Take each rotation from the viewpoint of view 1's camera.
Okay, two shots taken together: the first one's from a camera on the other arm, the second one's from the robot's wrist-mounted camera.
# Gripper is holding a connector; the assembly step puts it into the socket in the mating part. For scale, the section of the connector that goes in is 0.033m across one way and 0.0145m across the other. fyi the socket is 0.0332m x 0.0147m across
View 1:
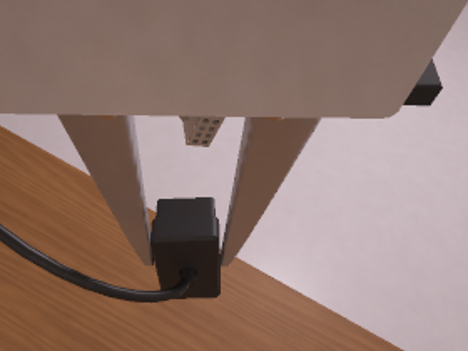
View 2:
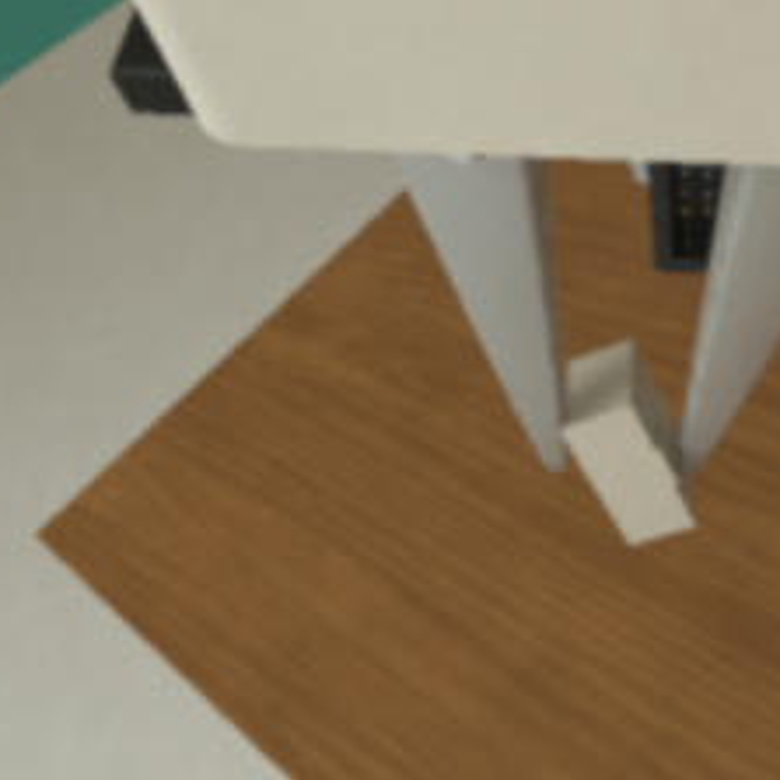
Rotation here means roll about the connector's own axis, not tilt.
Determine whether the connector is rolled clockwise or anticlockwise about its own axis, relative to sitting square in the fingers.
clockwise
